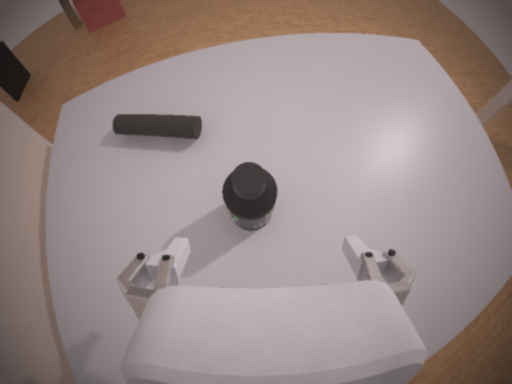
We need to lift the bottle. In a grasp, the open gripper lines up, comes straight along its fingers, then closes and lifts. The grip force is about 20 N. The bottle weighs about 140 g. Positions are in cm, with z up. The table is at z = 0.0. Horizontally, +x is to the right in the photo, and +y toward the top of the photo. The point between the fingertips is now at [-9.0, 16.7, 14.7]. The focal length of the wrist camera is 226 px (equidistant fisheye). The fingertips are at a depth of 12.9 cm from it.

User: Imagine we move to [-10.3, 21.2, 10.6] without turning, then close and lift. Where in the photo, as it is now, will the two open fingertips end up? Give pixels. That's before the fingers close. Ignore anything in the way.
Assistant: [191, 194] and [304, 194]

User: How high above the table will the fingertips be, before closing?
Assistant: 10.6 cm

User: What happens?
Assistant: It slips out as the fingers close.
